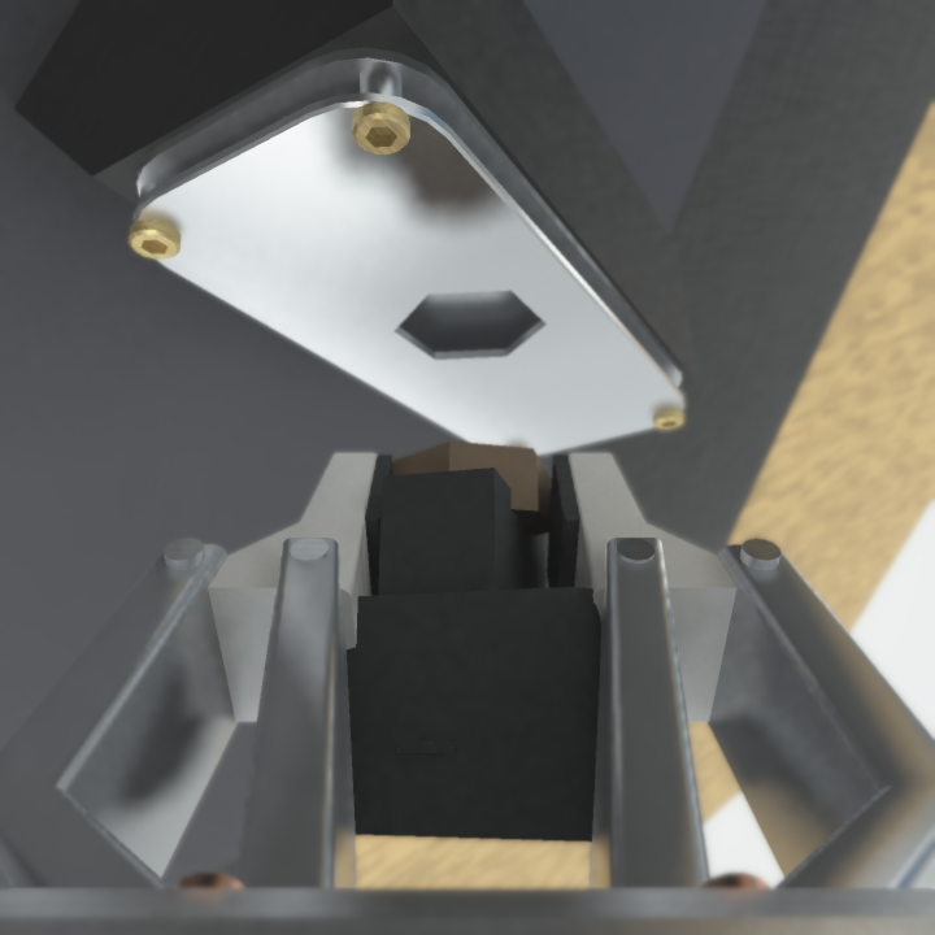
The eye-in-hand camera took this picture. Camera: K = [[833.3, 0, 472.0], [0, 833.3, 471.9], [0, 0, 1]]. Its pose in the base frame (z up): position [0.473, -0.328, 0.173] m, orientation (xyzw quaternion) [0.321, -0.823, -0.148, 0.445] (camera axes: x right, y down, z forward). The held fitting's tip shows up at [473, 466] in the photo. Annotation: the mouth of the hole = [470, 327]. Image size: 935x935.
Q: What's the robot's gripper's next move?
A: Tilt the held fitting's rear end 2.8° right, pivoting on its tip. Roll it 15.5° counterclockwise, as seen from its rear end. Shift the held fitting 0.7 mm right and 4.9 mm to the far side. Then push it straight in.
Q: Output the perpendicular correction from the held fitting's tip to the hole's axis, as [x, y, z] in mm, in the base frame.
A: [-4.8, 0.4, -1.2]
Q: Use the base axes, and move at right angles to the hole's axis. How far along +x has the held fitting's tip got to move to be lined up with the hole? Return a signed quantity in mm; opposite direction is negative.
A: -4.8
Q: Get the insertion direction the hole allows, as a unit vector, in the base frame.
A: [0.12, -0.69, -0.71]
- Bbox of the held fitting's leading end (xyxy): [397, 441, 546, 488]
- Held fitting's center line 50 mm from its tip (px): [473, 812]
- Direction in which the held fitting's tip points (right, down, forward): [0.00, -0.95, 0.30]
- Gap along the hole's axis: 27.2 mm
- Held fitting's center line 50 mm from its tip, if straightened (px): [490, 812]
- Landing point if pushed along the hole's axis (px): [465, 313]
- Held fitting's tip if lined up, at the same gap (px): [478, 476]
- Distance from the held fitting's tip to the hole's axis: 5.0 mm
